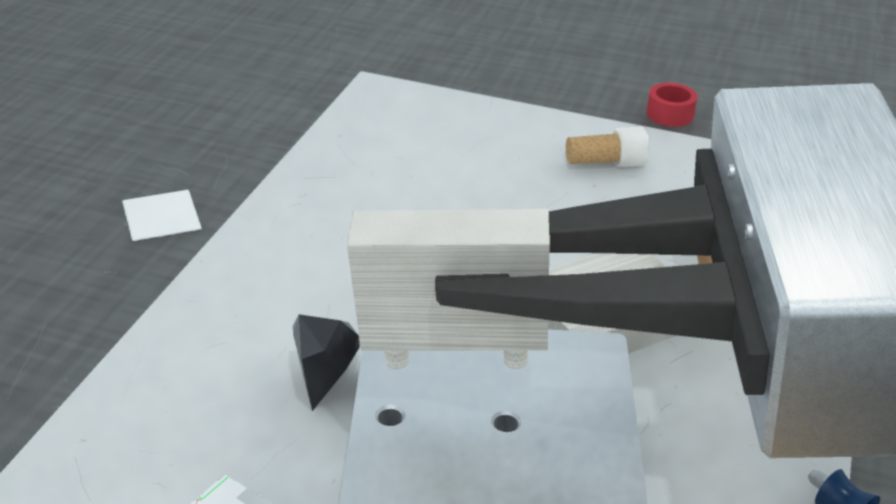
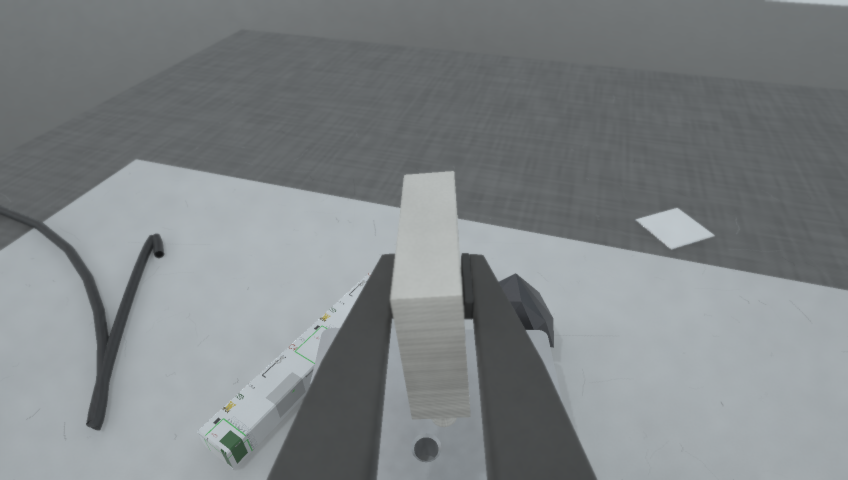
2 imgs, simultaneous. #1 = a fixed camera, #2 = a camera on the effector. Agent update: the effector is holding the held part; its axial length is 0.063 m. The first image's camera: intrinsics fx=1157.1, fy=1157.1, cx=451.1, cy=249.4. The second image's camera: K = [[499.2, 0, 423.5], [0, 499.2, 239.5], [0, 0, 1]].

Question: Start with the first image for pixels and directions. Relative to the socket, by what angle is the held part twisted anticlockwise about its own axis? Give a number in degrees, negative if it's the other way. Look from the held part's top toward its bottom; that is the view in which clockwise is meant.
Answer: 0
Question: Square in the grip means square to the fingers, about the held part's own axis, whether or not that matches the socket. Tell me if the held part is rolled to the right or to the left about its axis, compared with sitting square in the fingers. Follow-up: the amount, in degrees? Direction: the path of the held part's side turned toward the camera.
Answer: 0 degrees
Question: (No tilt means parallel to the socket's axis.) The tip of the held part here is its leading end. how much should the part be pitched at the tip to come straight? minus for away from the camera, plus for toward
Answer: +5°
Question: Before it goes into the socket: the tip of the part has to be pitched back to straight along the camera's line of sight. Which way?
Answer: Toward the lens
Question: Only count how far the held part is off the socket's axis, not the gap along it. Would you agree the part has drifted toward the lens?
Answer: No
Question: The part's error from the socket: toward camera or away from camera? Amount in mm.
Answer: Away from camera, 6 mm.
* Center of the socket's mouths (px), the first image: (448, 418)
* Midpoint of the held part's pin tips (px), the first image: (456, 361)
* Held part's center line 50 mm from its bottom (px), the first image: (450, 256)
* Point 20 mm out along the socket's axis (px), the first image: (450, 377)
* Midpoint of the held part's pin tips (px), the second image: (443, 366)
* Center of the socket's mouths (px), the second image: (426, 396)
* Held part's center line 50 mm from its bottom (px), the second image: (431, 257)
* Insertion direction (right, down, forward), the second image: [0.01, 0.77, 0.64]
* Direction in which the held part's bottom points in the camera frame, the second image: [0.10, 0.81, 0.57]
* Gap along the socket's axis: 22 mm
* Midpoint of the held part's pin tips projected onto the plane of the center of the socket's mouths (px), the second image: (442, 401)
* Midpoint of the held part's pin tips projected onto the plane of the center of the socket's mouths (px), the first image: (454, 406)
